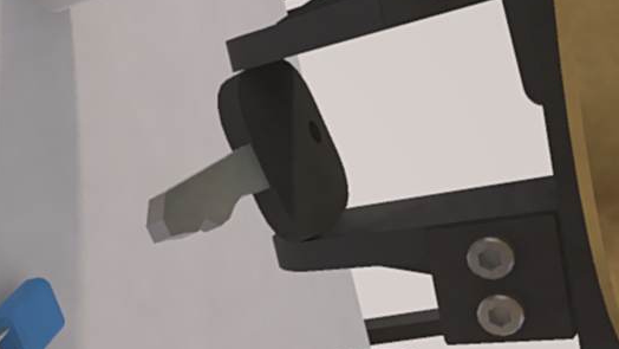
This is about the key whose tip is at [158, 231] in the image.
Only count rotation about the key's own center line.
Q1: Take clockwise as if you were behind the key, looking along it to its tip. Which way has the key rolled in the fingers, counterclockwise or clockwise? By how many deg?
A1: 11 deg clockwise

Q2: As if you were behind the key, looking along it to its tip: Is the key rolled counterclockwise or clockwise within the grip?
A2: Clockwise

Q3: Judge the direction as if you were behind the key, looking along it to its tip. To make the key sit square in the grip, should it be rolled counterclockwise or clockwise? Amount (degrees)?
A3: 11 deg counterclockwise

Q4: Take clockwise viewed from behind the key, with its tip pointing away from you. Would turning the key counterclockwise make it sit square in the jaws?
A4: Yes
